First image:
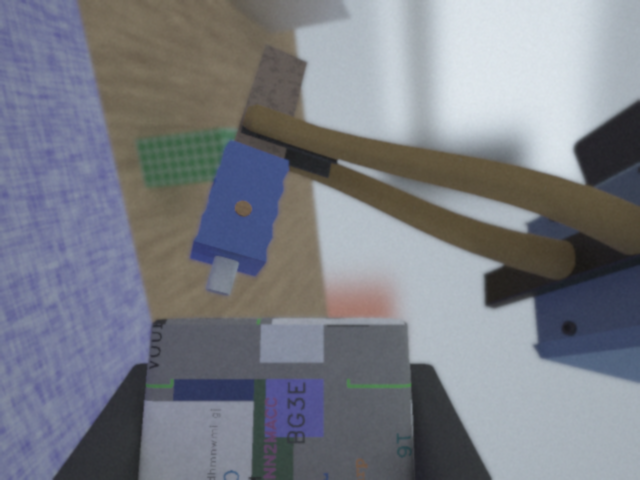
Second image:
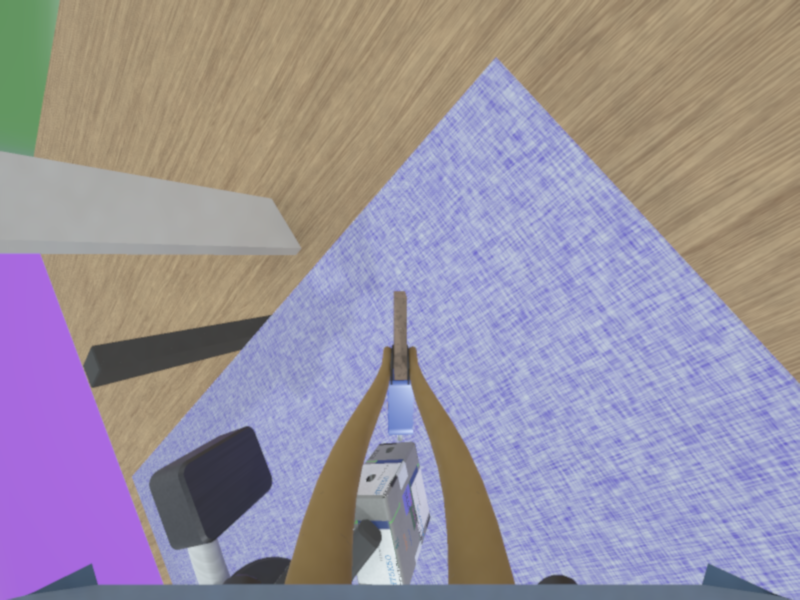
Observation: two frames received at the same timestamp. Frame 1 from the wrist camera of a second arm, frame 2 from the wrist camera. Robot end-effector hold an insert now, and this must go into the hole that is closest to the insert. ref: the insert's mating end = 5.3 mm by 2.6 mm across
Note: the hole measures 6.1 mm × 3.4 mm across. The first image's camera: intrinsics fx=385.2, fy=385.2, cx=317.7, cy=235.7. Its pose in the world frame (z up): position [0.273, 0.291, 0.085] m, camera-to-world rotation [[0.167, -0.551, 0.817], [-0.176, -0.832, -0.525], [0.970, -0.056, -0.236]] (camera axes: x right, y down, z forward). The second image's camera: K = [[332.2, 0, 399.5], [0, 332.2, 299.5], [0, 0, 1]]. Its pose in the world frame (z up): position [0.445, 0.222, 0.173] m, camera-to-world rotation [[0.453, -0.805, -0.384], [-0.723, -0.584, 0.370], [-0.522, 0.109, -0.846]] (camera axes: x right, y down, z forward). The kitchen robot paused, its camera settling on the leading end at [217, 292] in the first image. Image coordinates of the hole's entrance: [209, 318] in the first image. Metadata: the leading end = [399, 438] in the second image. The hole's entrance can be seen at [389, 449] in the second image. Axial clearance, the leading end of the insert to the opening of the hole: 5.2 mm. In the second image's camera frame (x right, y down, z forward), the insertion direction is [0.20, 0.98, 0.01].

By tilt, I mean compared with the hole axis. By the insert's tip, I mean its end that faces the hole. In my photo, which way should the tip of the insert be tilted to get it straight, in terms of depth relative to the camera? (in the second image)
Toward the camera
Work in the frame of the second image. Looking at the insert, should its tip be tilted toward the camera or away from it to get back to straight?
toward
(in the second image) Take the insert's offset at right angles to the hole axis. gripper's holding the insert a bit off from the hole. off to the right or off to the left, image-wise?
to the right
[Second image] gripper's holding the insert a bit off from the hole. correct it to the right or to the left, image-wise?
to the left
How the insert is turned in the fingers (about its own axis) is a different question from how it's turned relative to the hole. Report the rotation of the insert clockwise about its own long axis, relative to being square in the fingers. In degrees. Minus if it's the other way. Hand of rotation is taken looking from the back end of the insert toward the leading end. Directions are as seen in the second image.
-3
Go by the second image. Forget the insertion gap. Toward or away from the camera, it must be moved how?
Away from the camera
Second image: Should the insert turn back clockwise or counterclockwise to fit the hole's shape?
clockwise
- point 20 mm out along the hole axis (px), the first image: [215, 216]
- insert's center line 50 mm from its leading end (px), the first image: [268, 114]
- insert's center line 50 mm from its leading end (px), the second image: [399, 341]
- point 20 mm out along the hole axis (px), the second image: [381, 409]
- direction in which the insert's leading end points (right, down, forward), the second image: [0.00, 0.97, 0.24]
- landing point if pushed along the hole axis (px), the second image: [402, 448]
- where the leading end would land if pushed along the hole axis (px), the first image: [216, 317]
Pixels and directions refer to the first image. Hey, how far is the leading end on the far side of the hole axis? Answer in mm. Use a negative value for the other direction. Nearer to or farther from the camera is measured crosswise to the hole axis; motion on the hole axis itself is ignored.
+6
